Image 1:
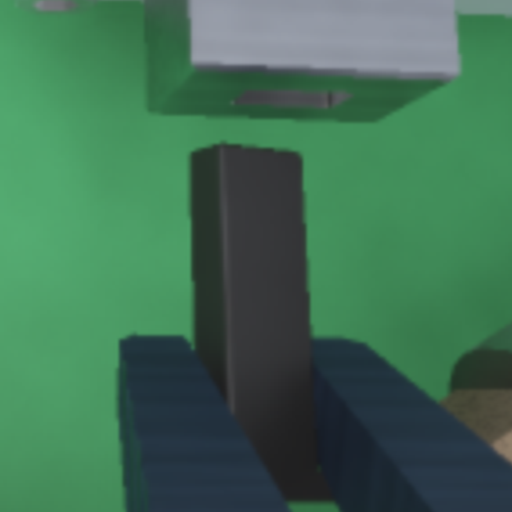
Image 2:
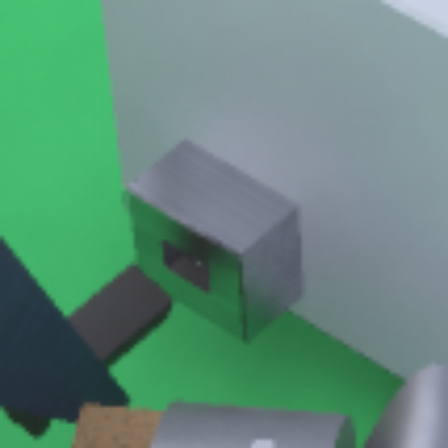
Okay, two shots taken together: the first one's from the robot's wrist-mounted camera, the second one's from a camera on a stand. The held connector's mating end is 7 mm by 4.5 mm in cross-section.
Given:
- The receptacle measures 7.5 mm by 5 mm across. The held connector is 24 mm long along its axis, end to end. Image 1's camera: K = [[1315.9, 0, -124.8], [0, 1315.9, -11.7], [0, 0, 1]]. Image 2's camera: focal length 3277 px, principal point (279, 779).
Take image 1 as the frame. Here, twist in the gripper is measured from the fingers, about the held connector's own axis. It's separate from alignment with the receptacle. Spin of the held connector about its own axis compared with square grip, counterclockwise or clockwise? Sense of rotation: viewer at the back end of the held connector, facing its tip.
clockwise
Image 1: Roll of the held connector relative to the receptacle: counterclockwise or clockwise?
clockwise
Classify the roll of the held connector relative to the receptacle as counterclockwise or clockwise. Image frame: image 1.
clockwise
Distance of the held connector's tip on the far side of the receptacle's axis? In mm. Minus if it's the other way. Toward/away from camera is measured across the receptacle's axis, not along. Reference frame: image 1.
2.0
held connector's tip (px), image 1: (244, 151)
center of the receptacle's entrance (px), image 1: (291, 98)
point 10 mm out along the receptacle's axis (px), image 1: (298, 239)
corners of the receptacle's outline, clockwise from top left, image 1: (230, 103), (248, 88), (355, 93), (332, 107)
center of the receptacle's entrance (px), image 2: (186, 266)
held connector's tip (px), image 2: (151, 289)
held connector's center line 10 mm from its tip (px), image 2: (94, 337)
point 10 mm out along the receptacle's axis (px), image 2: (128, 315)
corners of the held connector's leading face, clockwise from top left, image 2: (133, 260), (176, 299), (169, 318), (127, 280)
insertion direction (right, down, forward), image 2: [0.66, -0.63, 0.41]
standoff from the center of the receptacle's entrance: 3.4 mm
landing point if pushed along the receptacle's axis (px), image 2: (170, 273)
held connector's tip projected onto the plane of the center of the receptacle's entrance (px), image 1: (242, 105)
